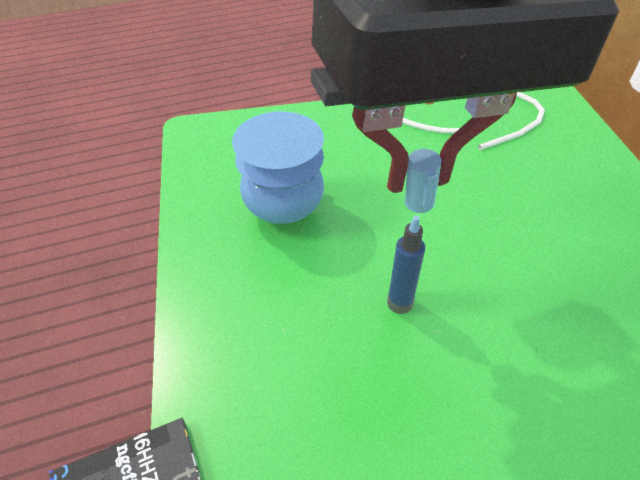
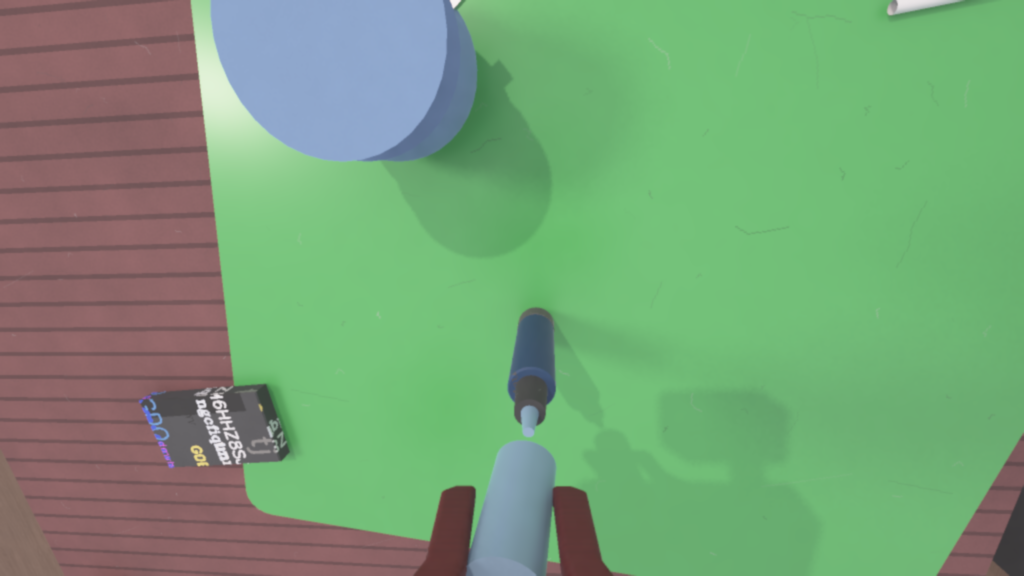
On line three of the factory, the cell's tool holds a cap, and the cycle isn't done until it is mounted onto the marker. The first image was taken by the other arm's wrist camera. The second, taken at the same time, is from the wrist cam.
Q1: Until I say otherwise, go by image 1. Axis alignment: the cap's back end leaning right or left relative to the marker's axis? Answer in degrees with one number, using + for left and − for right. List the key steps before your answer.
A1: Leading end at (419, 201)
20 mm back along its center line: (422, 173)
If it were straight, that would be at (425, 171)
The difference has a component of 2.0 px left
At about 2.19 px/mm, that's 2.0 / 2.19 = 0.9 mm
Its back end leans asin(0.9 / 20) = 3° that way, so its leading end points right
Final answer: 3
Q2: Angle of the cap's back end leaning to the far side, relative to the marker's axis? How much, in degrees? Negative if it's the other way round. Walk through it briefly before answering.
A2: Leading end at (419, 201)
20 mm back along its center line: (422, 173)
If it were straight, that would be at (425, 171)
The difference has a component of 2.9 px to the near side
At about 1.42 px/mm, that's 2.9 / 1.42 = 2.0 mm
Its back end leans asin(2.0 / 20) = 6° that way, so its leading end points to the far side
Final answer: -6
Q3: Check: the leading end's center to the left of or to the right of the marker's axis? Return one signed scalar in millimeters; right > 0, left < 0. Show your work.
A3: Leading end at (419, 201), marker at (416, 217)
Gap along the axis ≈ 11.7 mm
Pushed straight on, it lands at (416, 218)
Its miss has a component of 0.2 px right
Scale that way ≈ 1.98 px/mm
Offset = 0.2 / 1.98 = 0.1 mm
Final answer: 0.1
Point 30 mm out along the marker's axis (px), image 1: (424, 173)
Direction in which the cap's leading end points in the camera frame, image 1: [0.08, 0.59, 0.81]
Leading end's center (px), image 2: (526, 463)
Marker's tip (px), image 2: (528, 432)
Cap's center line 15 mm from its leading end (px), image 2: (515, 517)
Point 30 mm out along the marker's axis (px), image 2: (521, 527)
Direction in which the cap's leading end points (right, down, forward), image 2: [0.18, -0.36, 0.92]
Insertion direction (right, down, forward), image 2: [0.08, -0.30, 0.95]
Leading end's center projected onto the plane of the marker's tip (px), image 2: (528, 433)
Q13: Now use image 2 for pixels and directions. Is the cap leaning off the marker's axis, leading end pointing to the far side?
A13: No
